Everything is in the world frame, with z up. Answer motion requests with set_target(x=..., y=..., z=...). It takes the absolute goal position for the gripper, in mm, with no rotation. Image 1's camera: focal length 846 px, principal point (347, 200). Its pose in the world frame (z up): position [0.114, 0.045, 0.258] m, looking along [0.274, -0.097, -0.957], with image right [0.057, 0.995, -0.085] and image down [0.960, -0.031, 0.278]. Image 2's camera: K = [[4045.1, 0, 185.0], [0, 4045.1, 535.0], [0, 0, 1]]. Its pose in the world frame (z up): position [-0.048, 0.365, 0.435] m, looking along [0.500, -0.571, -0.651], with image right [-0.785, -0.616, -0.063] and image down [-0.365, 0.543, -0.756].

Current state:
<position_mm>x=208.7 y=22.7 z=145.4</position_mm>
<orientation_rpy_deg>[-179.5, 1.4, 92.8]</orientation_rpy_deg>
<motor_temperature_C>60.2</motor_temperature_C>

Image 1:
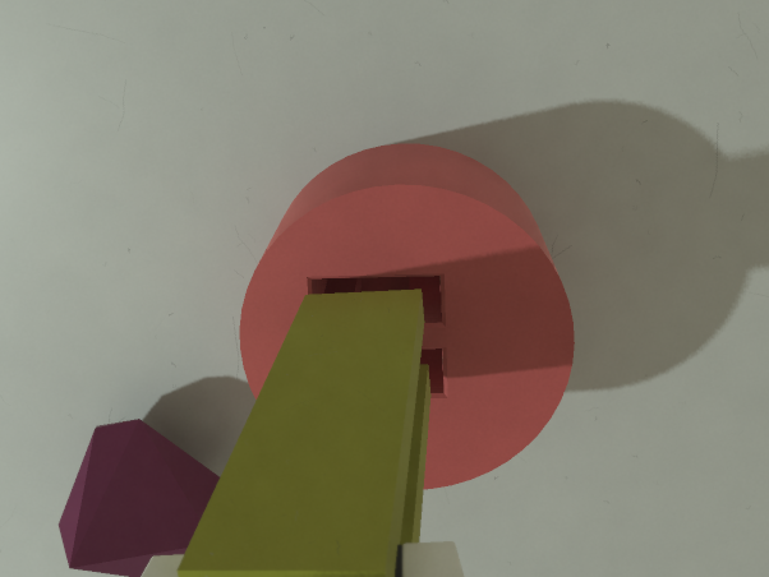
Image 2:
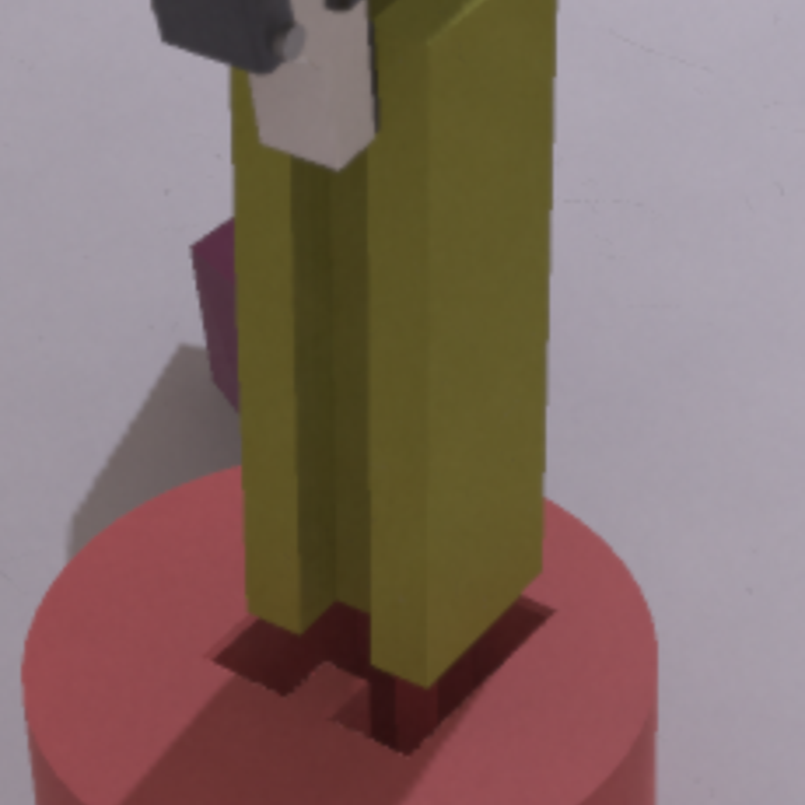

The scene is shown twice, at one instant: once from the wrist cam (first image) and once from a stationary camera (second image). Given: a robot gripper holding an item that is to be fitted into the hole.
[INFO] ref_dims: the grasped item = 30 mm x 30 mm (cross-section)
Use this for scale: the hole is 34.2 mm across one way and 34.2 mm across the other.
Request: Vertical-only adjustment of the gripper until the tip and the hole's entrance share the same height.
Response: set_target(x=208.7, y=22.7, z=138.2)
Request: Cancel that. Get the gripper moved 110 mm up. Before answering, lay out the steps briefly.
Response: Now at x=208.7 y=22.7 z=145.4
Move by x=0.0 y=0.0 z=110.0
x: 208.7 + 0.0 = 208.7
y: 22.7 + 0.0 = 22.7
z: 145.4 + 110.0 = 255.4
Answer: set_target(x=208.7, y=22.7, z=255.4)
